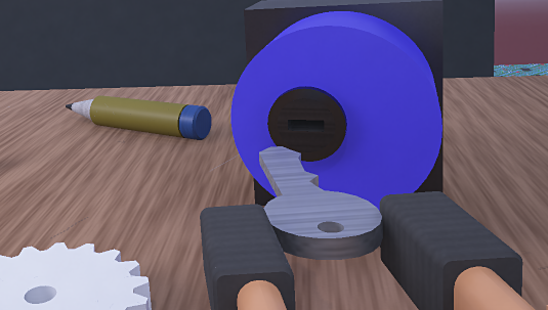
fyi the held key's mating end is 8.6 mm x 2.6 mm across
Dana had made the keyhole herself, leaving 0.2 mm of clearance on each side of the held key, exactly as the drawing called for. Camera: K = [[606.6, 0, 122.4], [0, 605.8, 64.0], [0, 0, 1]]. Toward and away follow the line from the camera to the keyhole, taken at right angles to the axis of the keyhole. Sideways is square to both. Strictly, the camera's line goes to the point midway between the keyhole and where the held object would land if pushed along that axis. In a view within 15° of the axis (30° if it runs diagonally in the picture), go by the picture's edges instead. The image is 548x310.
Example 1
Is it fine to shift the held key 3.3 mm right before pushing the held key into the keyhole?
Not yet. Tilt the held key's back end 19° left and 11° away from the camera, pivoting on its tip. Then make that move, and guide it straight in.
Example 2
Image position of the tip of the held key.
(276, 152)
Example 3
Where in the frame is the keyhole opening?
(305, 125)
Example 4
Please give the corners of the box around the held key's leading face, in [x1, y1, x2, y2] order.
[270, 146, 282, 157]
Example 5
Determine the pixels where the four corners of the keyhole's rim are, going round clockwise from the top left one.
(287, 119), (323, 120), (324, 131), (288, 130)
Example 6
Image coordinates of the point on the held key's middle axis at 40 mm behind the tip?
(327, 232)
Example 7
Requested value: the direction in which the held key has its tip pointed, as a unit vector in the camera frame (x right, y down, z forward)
[0.04, -0.18, 0.98]
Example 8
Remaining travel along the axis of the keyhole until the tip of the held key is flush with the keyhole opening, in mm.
25.0 mm
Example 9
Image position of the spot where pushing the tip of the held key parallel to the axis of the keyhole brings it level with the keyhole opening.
(293, 120)
